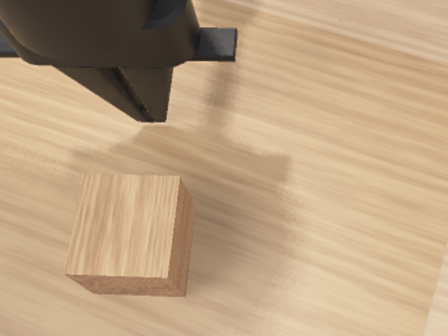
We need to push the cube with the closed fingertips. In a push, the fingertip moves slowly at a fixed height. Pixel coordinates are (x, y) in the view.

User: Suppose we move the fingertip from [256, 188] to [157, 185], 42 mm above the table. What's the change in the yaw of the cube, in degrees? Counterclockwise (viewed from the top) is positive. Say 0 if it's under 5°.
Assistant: 25
